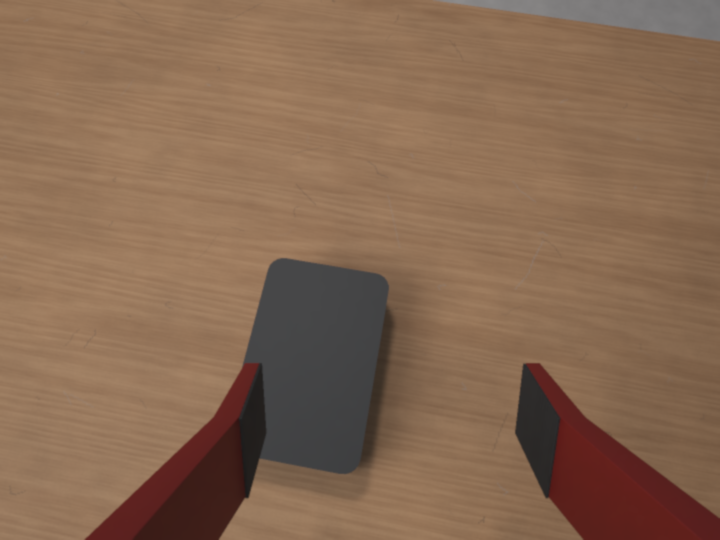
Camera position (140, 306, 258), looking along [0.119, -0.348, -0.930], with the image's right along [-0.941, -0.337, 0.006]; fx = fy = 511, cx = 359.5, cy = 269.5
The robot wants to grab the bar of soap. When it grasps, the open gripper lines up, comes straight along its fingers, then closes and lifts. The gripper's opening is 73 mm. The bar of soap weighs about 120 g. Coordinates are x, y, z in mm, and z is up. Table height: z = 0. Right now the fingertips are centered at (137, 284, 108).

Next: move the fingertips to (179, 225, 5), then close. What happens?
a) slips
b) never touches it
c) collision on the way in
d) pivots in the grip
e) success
c

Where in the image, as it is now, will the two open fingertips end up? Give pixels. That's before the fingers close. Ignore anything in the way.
(269, 288) and (408, 288)

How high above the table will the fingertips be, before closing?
5 mm

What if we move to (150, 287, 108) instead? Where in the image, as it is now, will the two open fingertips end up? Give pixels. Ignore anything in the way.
(218, 392) and (471, 392)

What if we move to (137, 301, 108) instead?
(240, 454) and (505, 455)
